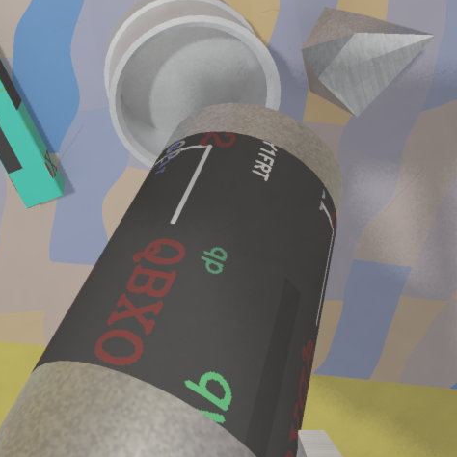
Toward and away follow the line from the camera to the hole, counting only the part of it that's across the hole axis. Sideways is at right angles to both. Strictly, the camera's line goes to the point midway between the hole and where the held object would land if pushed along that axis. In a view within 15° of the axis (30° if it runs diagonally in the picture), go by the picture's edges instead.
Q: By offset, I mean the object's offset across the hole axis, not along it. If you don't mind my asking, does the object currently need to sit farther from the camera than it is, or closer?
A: closer
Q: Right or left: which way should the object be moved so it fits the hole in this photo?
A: left
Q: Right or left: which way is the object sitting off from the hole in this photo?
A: right
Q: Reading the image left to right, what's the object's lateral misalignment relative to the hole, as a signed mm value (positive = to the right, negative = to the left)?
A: +6 mm
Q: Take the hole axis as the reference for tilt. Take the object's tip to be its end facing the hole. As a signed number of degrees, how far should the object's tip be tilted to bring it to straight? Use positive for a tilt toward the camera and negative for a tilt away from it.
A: -2°
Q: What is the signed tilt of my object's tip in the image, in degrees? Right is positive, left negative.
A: 30°
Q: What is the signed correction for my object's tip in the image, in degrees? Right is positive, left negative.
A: -30°
